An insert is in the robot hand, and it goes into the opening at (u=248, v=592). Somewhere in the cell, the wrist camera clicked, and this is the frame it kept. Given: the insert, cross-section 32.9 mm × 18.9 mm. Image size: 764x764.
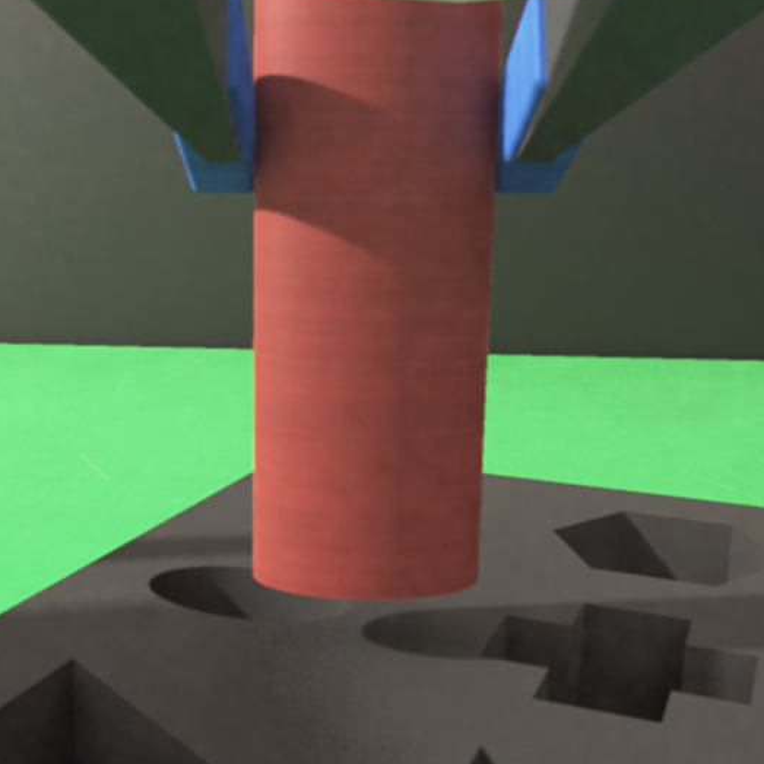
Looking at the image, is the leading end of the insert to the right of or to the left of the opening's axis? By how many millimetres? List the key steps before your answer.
Leading end at (365, 575), opening at (248, 592)
Gap along the axis ≈ 9.7 mm
Pushed straight in, it lands at (364, 637)
Its miss has a component of 116.2 px to the right
Scale that way ≈ 6.46 px/mm
Offset = 116.2 / 6.46 = 18.0 mm
=> Right, 18.0 mm

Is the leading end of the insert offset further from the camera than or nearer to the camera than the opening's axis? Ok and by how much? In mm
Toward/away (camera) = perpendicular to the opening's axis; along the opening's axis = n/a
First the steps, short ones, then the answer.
Leading end at (365, 575), opening at (248, 592)
Gap along the axis ≈ 9.7 mm
Pushed straight in, it lands at (364, 637)
Its miss has a component of 44.2 px nearer to the camera
Scale that way ≈ 2.51 px/mm
Offset = 44.2 / 2.51 = 17.6 mm
=> Nearer, 17.6 mm

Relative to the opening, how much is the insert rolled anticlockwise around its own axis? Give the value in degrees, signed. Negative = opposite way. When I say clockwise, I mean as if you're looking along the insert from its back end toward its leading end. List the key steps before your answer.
Across its leading end, its midline runs from (255, 573) to (476, 577)
Matched to the opening, that would run from (265, 559) to (473, 592)
So it's rolled about 22° anticlockwise
=> 22

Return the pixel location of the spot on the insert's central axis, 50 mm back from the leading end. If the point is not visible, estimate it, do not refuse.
(373, 230)

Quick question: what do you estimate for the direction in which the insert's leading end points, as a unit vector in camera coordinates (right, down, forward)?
[-0.01, 0.98, 0.21]
